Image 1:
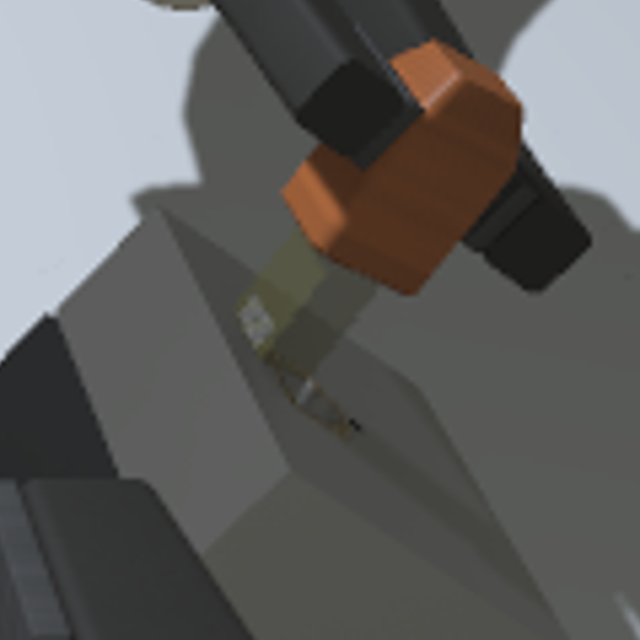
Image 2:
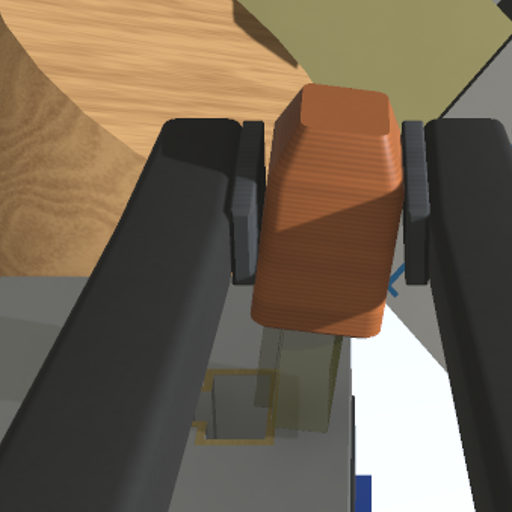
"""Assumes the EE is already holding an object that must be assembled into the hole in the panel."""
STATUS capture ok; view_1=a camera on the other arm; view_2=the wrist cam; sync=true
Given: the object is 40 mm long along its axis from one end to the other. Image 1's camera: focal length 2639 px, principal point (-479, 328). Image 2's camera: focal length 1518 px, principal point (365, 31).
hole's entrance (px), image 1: (304, 392)
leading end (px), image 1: (267, 346)
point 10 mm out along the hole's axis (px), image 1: (365, 333)
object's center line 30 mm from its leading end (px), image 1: (425, 142)
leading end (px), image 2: (300, 399)
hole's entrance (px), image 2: (238, 406)
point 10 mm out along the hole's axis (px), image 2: (235, 337)
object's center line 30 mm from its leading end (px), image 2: (333, 184)
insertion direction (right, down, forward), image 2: [0.00, 0.91, 0.42]
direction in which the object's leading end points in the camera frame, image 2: [-0.14, 0.89, 0.43]
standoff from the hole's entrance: 2 mm
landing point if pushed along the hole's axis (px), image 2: (300, 411)
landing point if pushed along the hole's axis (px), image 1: (256, 357)
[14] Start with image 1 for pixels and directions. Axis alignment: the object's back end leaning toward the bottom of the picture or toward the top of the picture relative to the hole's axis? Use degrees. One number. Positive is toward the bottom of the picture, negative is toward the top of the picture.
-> -7
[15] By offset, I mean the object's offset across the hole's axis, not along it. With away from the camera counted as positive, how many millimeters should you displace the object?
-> 3 mm
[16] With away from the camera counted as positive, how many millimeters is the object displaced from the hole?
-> -3 mm
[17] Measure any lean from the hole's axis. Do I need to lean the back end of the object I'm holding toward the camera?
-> No.
